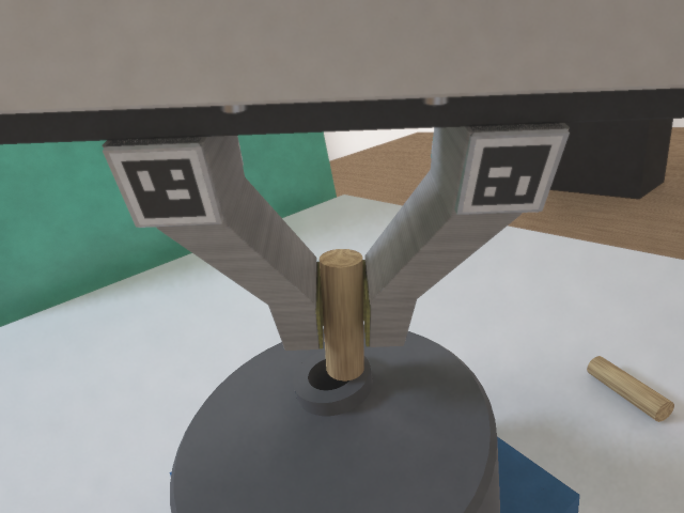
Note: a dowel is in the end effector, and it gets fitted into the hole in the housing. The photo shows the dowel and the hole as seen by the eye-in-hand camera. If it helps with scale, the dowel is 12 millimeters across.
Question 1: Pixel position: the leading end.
(345, 367)

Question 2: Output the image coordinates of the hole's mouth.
(331, 372)

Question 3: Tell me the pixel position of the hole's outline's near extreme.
(334, 389)

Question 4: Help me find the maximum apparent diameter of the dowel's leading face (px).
38 px

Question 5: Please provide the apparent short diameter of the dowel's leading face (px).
26 px

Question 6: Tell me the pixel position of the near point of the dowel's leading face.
(348, 380)

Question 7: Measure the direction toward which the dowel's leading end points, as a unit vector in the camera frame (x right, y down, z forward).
[0.03, 0.90, 0.43]

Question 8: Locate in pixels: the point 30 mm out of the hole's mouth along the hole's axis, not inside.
(310, 292)

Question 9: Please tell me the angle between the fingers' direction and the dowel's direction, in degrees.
14°

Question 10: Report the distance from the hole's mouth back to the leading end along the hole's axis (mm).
1.5 mm

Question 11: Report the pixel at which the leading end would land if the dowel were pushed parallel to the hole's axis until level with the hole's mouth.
(346, 371)

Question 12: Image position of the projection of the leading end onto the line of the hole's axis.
(330, 369)

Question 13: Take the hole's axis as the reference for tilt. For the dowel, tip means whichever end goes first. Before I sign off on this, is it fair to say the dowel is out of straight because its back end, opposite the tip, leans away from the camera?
No

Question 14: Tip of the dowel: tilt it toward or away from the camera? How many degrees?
Toward, 2°

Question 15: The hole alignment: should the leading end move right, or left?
Left

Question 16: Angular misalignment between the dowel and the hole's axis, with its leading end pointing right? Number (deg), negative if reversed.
-9

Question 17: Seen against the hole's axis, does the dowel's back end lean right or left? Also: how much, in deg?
Right, 9°
